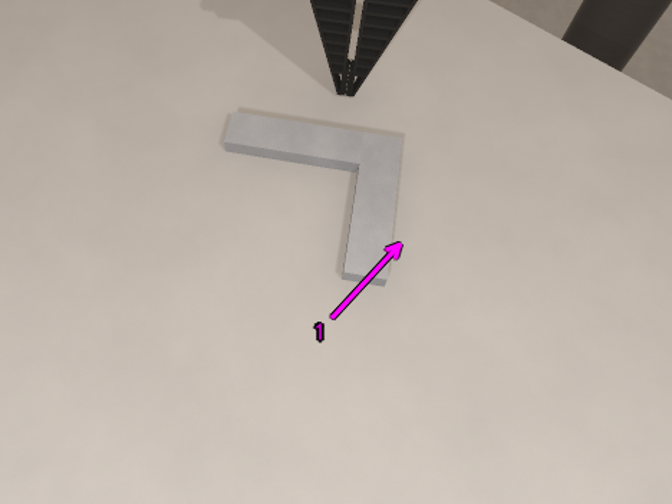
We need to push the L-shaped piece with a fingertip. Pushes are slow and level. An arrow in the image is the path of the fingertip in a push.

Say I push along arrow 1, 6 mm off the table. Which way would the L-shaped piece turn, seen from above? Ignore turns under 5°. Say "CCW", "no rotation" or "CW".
CCW
